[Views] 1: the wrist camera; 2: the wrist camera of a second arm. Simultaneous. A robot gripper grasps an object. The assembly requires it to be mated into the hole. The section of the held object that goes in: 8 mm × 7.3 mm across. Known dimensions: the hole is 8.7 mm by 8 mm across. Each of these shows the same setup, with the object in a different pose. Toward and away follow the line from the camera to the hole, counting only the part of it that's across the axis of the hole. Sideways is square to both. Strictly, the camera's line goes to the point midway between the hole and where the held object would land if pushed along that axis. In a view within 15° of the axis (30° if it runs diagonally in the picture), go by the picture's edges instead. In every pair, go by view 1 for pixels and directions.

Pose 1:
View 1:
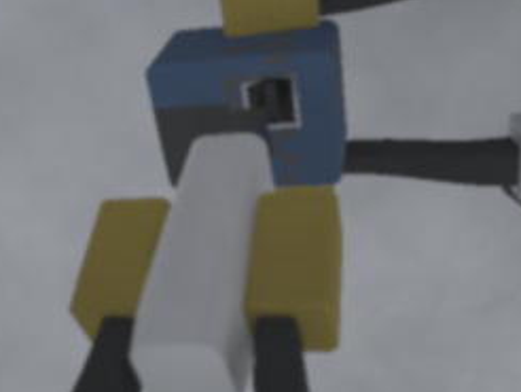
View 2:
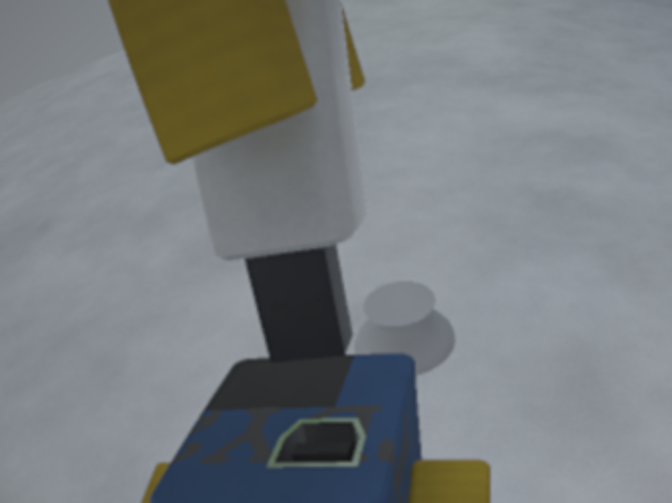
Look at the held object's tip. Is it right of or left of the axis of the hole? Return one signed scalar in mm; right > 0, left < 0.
-2.3

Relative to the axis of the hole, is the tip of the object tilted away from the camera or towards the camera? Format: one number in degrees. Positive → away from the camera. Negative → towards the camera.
-3

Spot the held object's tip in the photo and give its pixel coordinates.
[246, 129]

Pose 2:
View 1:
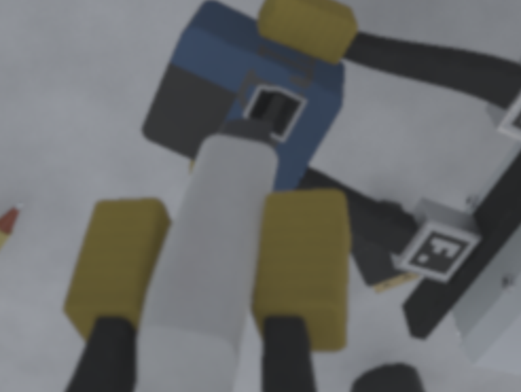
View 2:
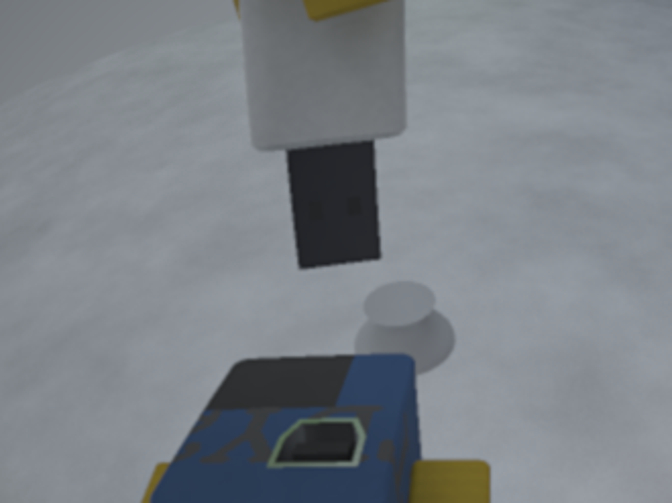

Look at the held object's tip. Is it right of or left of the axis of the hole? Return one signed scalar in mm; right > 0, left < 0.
-3.0

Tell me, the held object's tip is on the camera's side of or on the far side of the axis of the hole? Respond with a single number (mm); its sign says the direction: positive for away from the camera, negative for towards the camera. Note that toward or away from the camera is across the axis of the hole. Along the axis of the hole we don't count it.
-4.3

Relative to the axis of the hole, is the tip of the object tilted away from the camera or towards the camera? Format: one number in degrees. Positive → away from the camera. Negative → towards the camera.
0

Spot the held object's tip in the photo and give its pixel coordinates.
[247, 139]

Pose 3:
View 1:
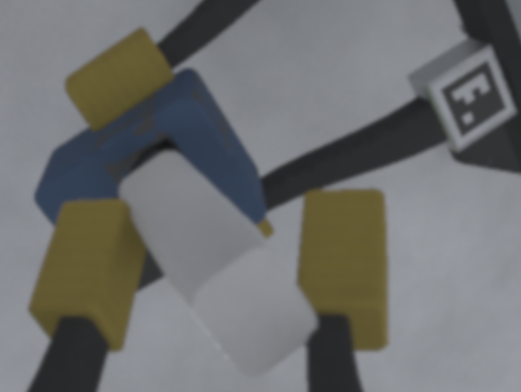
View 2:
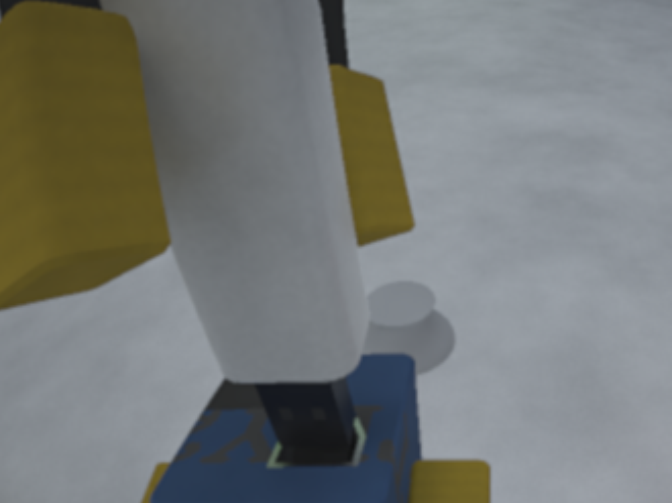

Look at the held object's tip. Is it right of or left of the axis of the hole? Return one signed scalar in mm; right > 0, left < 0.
-1.6

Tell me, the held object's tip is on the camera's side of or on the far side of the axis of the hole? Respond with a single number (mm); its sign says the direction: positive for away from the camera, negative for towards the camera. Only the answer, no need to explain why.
1.5

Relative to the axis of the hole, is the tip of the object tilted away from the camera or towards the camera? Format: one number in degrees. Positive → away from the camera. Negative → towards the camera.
11

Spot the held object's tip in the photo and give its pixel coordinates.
[150, 180]

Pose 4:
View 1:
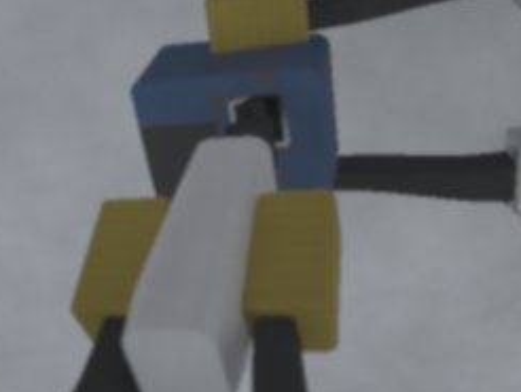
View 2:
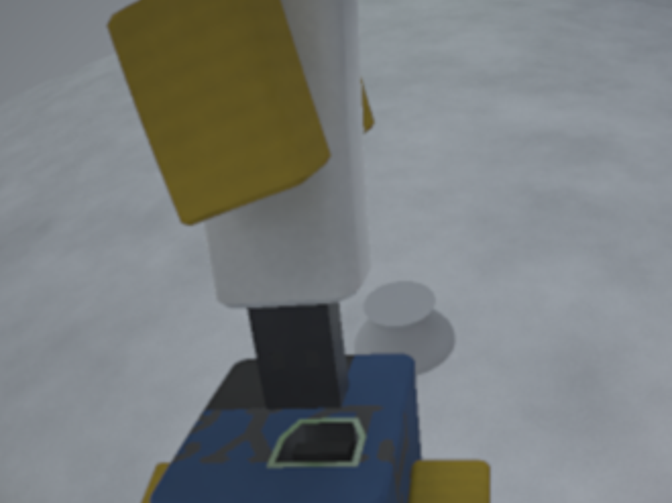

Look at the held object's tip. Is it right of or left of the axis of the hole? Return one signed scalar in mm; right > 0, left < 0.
0.0

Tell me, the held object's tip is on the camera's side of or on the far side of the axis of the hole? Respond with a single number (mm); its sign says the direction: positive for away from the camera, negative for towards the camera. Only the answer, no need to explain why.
0.0

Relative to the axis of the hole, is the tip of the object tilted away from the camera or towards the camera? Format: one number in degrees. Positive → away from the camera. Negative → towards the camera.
0

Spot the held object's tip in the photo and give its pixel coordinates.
[252, 138]

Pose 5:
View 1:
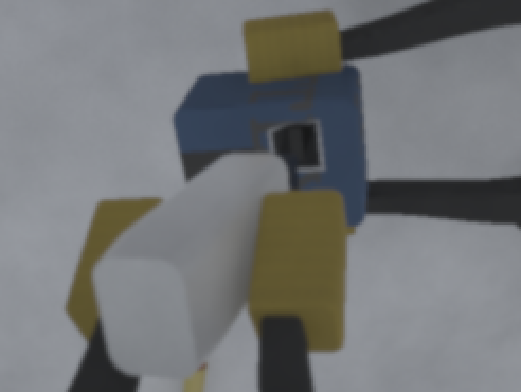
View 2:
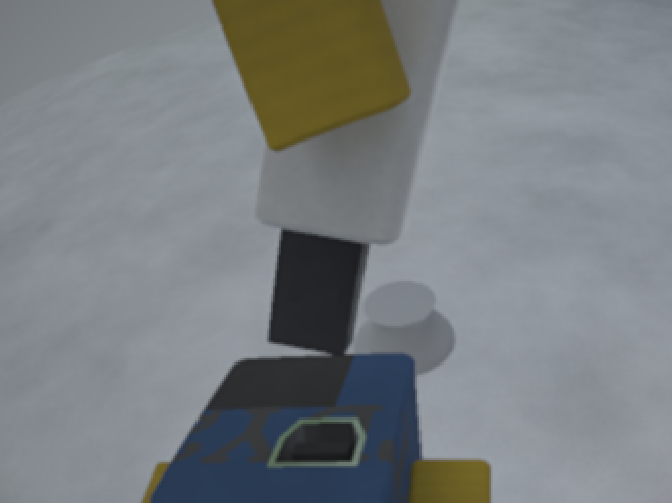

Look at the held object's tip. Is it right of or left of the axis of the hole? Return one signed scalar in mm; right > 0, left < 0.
-1.8

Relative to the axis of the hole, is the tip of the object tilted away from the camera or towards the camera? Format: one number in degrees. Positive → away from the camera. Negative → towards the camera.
11

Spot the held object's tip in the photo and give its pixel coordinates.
[276, 177]

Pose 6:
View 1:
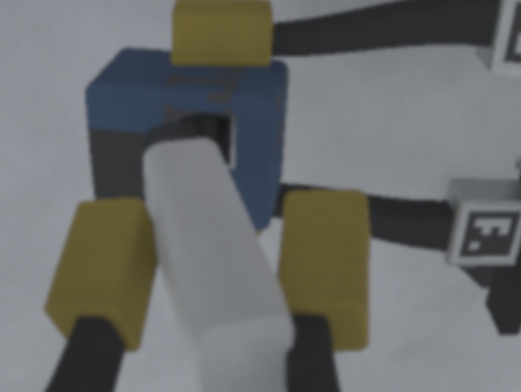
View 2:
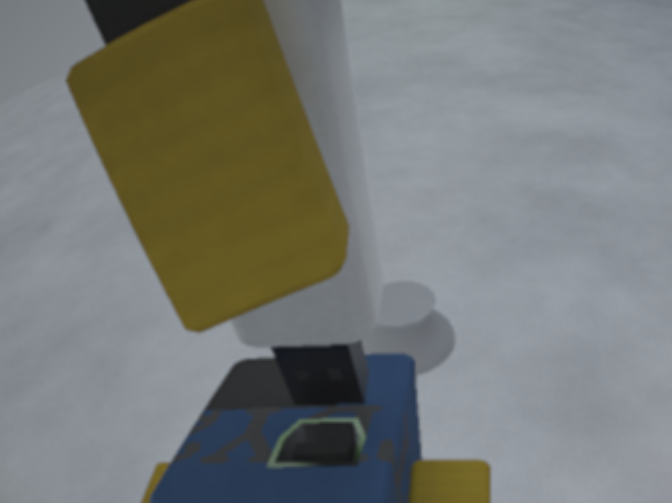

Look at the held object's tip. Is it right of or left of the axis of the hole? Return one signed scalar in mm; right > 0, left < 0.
-5.3

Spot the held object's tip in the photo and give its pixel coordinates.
[169, 143]
